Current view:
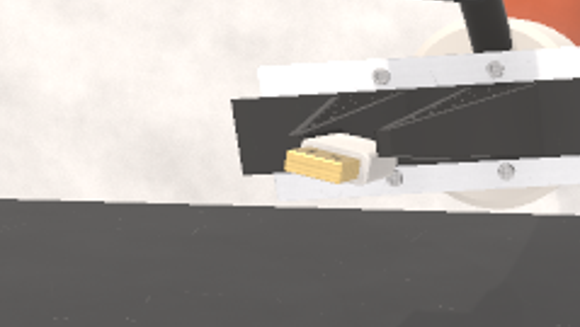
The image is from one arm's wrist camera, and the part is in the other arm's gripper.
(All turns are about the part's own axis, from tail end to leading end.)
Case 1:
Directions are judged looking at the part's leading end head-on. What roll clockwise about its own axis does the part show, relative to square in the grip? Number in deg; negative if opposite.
17
